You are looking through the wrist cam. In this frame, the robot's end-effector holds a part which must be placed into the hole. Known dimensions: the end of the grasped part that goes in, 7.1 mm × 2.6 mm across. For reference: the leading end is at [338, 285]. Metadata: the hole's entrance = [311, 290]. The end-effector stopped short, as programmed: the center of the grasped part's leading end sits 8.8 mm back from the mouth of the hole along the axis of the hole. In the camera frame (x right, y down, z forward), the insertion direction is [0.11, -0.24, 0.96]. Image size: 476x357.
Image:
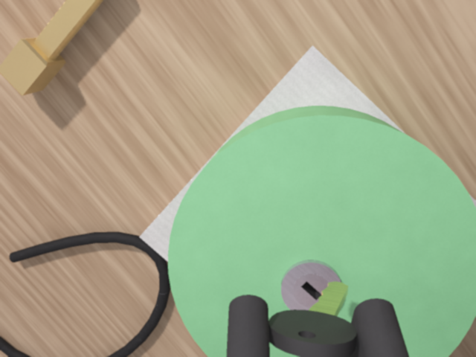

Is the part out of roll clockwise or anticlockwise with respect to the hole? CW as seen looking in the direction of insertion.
Anticlockwise
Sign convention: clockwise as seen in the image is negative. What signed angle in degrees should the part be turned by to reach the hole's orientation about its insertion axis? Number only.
-40
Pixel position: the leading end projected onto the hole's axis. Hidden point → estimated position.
[312, 303]
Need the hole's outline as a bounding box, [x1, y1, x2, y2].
[300, 281, 322, 300]
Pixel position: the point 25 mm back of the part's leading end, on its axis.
[325, 308]
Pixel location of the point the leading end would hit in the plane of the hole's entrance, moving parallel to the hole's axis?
[335, 273]
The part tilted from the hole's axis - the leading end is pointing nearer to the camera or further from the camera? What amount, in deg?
14 degrees further
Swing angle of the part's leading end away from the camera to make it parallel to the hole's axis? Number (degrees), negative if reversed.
-14
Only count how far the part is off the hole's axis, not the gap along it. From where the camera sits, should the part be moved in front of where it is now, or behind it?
behind
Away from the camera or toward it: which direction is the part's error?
Toward the camera.
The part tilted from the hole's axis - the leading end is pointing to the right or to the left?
Right
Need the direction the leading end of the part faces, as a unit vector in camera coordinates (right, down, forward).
[0.35, -0.04, 0.94]
